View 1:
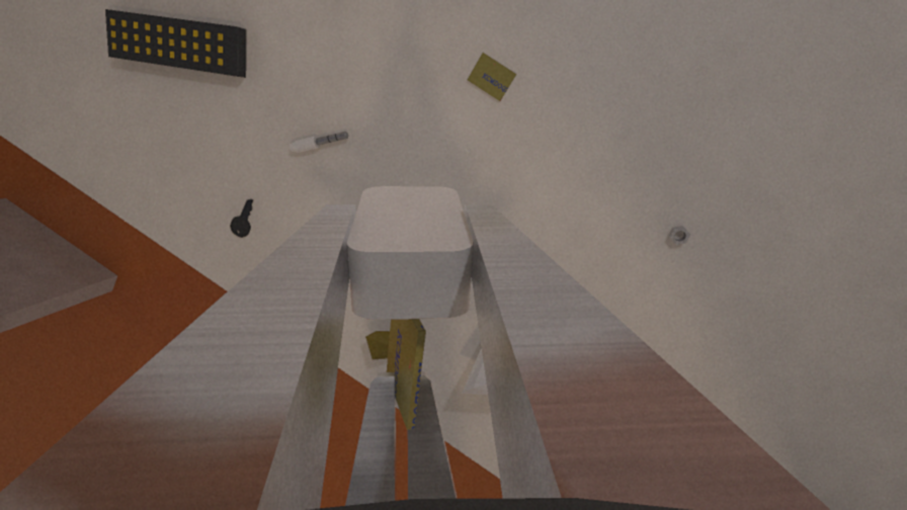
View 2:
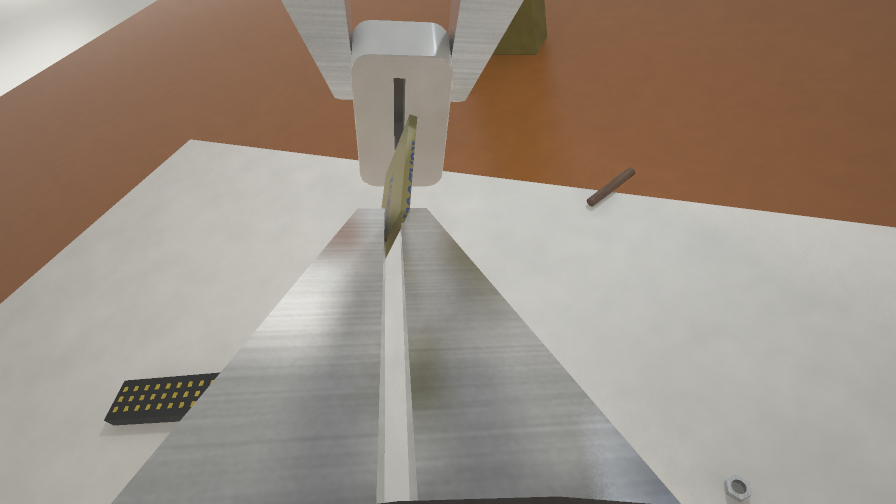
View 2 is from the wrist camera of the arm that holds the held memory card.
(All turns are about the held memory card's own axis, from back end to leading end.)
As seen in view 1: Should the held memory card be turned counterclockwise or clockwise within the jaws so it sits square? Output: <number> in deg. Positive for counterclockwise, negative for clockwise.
-16

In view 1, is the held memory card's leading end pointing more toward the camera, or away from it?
Toward

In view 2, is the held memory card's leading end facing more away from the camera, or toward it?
Away

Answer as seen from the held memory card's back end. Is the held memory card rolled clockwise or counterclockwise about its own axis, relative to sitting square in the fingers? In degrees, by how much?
16 degrees clockwise
